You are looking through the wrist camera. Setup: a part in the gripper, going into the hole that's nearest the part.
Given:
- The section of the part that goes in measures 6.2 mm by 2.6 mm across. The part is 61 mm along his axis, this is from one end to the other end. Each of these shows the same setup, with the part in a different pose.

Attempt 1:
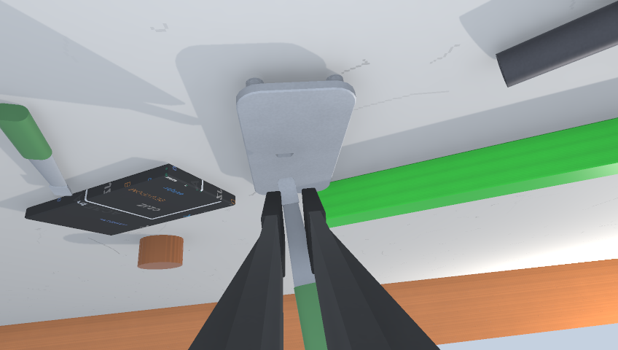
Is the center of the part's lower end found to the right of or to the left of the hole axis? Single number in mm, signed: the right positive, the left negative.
-0.4
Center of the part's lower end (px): (285, 179)

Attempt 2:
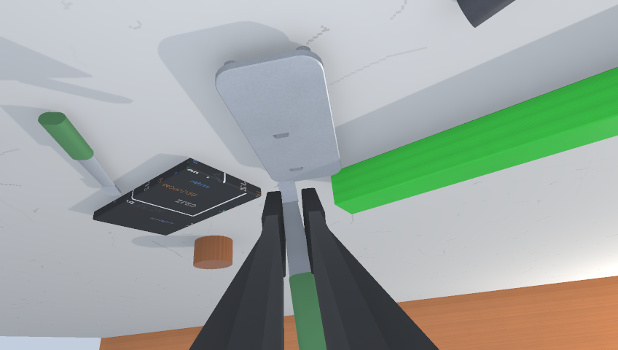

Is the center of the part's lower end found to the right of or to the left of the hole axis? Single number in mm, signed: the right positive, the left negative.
+0.7

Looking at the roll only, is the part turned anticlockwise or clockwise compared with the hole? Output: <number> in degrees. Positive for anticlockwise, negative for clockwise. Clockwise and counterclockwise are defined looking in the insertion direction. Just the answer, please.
-10
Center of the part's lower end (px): (286, 182)

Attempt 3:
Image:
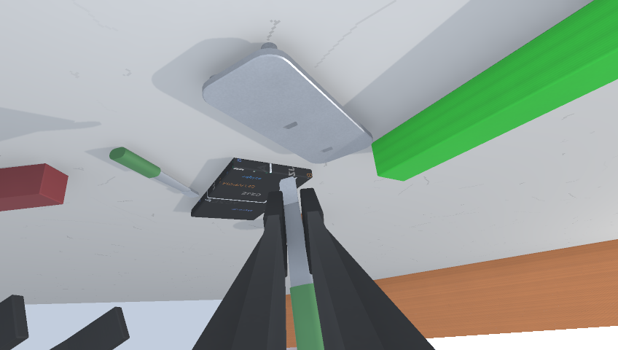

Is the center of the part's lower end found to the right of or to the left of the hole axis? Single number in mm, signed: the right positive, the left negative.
-3.1
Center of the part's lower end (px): (287, 178)

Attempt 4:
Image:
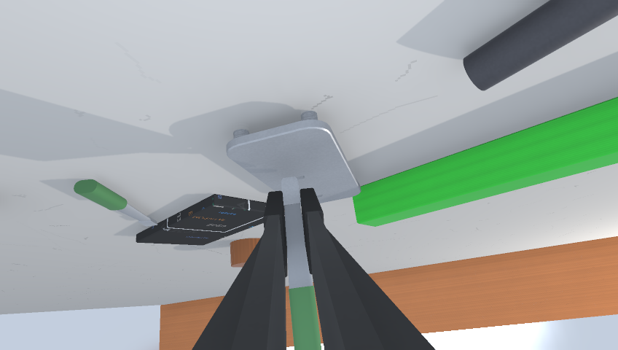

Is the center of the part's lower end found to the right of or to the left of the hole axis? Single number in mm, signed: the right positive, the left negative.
-3.0

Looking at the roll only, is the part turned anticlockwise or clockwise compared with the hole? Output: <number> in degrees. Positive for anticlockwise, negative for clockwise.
-14
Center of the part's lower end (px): (289, 178)

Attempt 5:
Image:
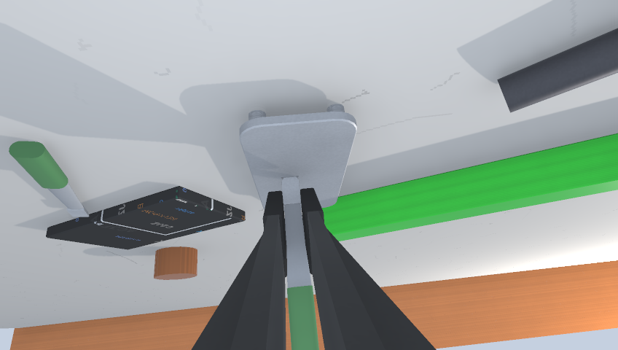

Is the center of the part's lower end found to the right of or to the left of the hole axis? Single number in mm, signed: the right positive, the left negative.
0.0
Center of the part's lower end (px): (290, 178)

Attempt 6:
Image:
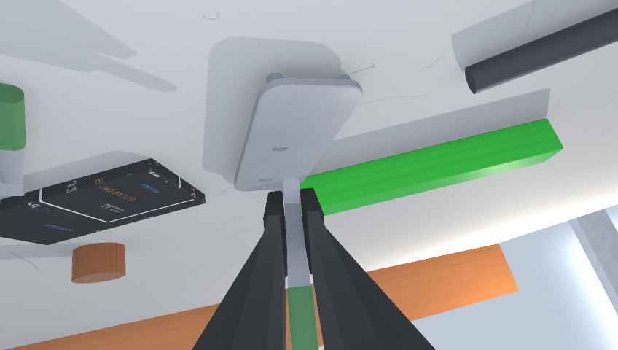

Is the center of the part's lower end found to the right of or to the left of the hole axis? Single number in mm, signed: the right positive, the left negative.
+1.3
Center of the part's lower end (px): (289, 178)
